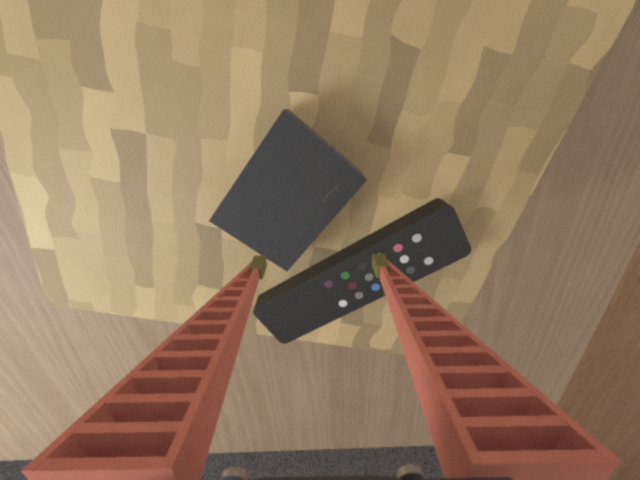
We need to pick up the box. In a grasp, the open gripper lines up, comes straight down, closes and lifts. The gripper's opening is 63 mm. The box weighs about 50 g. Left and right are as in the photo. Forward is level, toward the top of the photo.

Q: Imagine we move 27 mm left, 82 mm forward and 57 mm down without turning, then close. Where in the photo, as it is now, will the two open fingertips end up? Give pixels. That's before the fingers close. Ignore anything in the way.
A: (229, 109) and (326, 107)

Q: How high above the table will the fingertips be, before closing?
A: 13 mm

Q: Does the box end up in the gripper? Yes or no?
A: No
